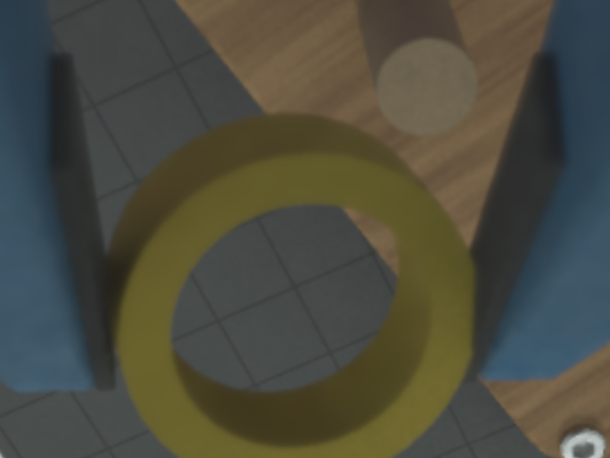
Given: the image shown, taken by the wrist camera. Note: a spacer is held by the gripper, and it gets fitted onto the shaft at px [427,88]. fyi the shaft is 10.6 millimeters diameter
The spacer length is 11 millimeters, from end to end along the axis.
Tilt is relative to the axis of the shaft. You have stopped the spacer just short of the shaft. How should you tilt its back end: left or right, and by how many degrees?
Left, 10°
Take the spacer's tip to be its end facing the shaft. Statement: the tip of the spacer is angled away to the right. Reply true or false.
false
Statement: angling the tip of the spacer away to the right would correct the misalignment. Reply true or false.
true
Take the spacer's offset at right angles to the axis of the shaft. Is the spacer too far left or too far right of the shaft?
left
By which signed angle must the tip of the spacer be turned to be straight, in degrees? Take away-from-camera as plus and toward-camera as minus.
-3°
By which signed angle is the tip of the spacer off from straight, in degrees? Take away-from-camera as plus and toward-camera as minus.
+3°
